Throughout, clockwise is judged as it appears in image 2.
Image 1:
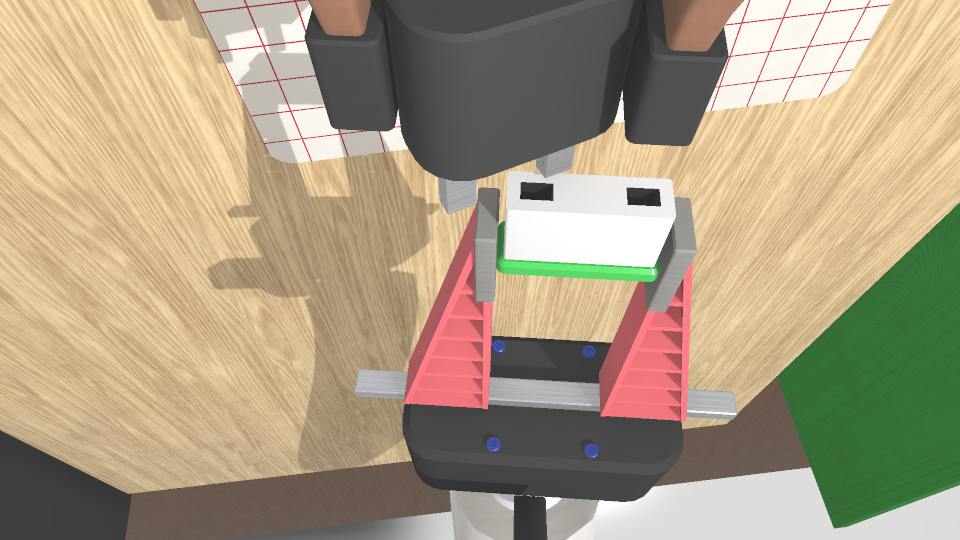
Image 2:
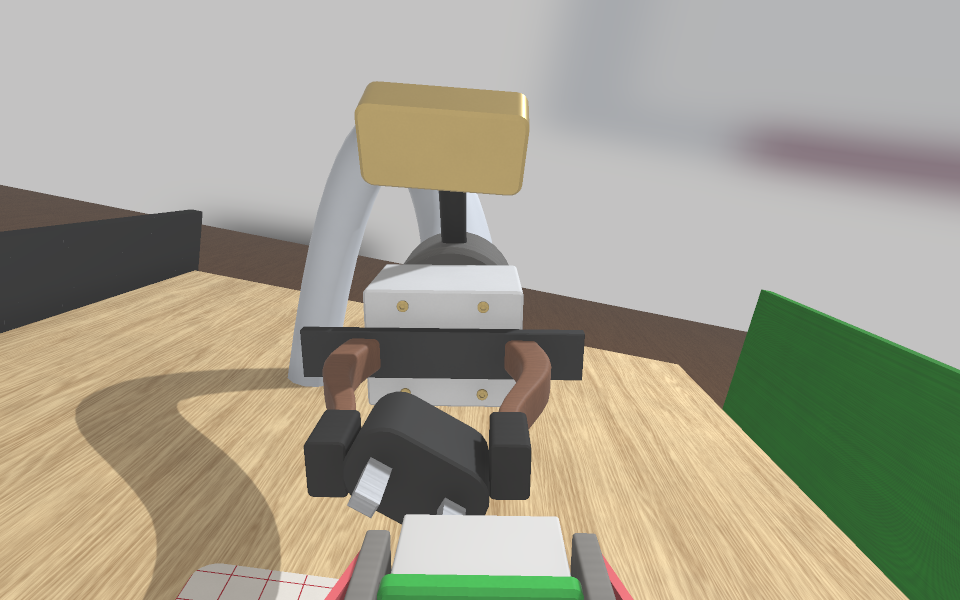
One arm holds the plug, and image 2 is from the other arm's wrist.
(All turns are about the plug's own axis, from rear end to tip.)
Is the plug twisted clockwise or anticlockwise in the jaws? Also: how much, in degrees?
clockwise, 30°
